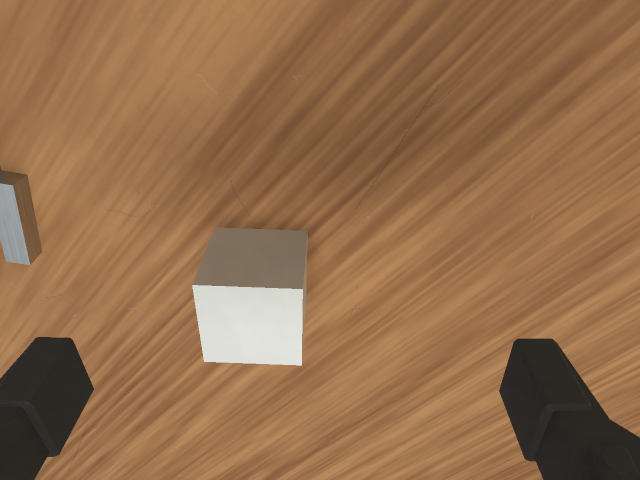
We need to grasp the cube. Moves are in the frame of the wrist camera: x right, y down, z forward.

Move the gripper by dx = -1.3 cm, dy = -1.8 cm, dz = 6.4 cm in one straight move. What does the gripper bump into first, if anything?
Nothing
